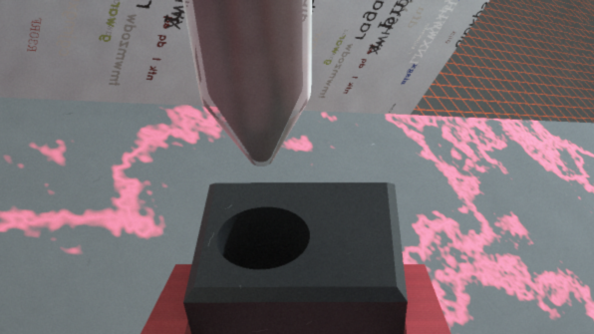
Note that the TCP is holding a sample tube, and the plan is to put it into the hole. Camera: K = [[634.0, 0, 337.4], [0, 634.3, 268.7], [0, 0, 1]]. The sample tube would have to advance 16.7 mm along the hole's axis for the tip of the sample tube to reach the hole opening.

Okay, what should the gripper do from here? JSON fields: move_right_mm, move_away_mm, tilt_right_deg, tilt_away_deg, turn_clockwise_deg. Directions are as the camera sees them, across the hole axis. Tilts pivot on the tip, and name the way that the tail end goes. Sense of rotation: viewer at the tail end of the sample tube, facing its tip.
{"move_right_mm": -1.2, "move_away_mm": -2.2, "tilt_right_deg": -1, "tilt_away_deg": 12, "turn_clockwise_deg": 0}
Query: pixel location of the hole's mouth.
[263, 236]
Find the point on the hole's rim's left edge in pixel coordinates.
[216, 241]
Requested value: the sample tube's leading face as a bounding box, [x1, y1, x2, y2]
[249, 148, 273, 166]
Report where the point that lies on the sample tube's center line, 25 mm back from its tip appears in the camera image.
[251, 36]
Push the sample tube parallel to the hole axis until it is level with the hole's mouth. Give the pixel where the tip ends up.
[268, 228]
